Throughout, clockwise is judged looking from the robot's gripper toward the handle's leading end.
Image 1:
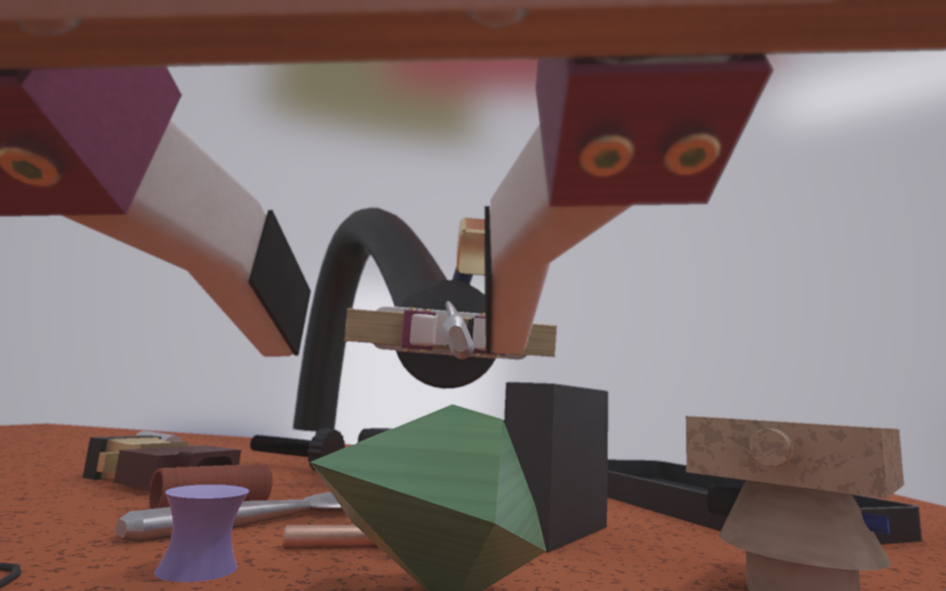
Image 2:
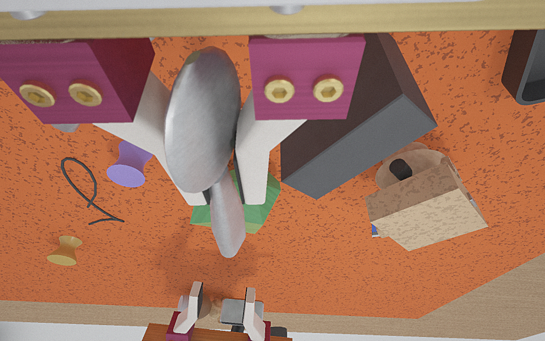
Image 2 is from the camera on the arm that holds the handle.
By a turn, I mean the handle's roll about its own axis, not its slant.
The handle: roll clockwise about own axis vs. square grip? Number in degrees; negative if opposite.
27.4
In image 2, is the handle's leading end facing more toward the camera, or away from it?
away
